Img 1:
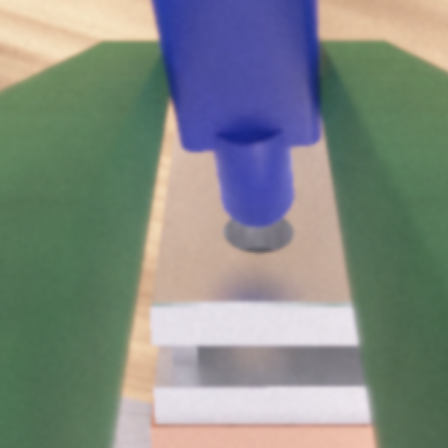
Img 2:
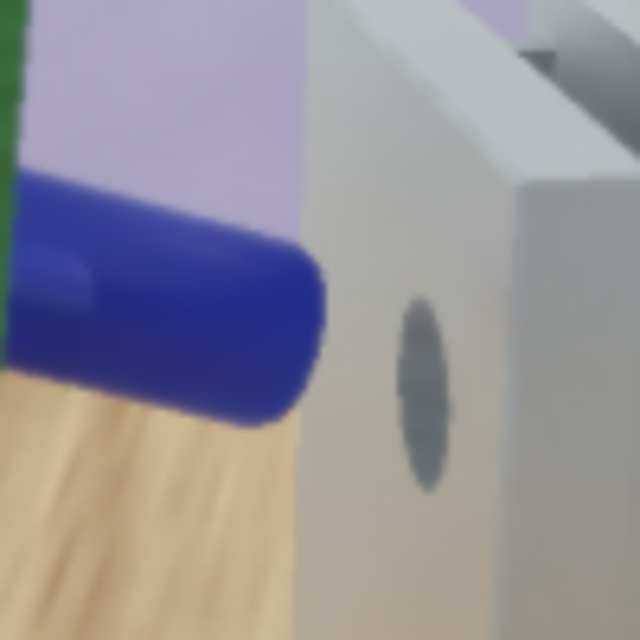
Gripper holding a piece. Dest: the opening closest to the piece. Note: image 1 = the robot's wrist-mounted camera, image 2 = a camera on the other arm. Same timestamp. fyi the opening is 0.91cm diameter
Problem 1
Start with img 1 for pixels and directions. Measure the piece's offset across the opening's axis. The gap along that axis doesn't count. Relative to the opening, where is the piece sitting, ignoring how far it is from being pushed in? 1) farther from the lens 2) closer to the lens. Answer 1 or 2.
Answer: 2

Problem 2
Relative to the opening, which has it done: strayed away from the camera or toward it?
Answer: toward

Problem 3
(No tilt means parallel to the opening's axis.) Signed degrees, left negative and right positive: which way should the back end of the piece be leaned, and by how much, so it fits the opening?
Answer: +4.7°

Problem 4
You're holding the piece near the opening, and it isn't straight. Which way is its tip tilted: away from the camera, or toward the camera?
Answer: away

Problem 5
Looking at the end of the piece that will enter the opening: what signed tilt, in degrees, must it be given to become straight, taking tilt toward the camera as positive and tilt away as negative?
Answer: 19.5°
